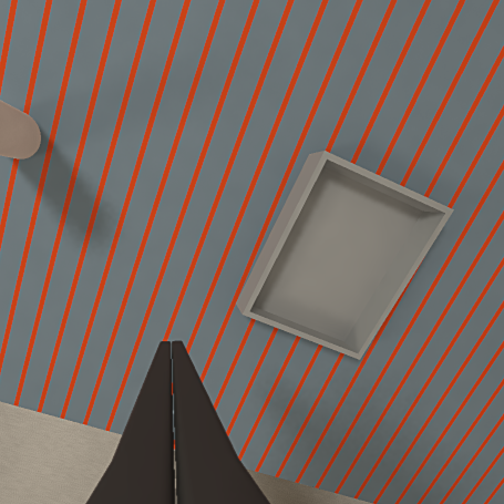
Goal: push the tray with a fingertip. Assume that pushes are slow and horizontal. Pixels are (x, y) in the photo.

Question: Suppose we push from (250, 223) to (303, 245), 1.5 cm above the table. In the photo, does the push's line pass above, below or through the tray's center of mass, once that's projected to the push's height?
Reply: Through it

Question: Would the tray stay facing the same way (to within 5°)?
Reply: Yes.
